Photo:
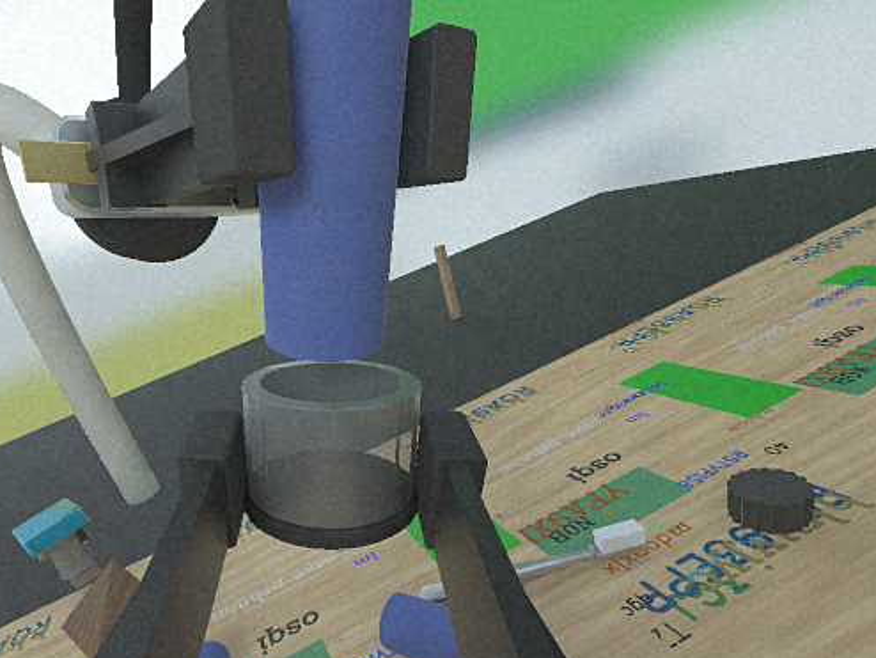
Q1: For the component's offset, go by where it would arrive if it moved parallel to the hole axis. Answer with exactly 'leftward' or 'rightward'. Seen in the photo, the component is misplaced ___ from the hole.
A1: leftward
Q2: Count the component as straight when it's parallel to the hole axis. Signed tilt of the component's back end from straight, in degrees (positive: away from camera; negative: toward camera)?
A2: -9.9°
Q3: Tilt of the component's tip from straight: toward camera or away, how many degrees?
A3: Away, 9.9°
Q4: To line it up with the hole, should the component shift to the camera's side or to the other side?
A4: the camera's side
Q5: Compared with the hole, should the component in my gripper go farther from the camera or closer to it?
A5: It should go closer to the camera.
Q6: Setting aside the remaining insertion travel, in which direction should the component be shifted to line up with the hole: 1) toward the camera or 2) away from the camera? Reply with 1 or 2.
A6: 1
